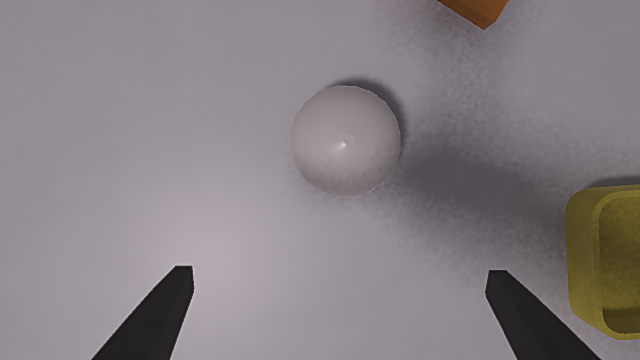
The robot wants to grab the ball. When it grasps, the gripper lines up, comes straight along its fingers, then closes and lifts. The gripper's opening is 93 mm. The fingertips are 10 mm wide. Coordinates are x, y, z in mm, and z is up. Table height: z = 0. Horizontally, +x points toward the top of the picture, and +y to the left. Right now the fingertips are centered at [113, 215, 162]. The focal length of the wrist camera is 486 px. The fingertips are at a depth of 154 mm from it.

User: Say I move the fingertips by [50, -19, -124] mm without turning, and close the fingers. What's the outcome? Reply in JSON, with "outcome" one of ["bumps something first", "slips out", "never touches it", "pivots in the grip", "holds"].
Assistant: {"outcome": "holds"}
